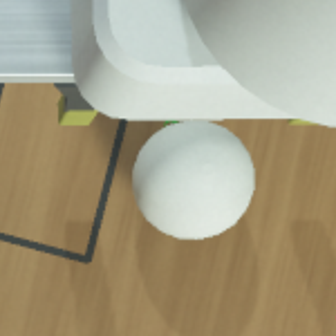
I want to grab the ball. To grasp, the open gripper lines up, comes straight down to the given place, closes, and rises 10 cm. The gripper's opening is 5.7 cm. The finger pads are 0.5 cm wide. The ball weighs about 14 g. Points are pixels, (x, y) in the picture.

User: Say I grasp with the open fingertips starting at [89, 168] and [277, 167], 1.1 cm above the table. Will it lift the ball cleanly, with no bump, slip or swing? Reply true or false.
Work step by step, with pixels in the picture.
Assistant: Way in: clear.
The fingers overlap it by 2.4 cm from their tips.
Width at the pads: 3.4 cm
Once gripped, the pads press on it about 10° from head-on.
Weight: about 14 g
Center of mass: [192, 179], 0.5 cm horizontally from the middle of where it's gripped
The pads can hold that.
Answer: true
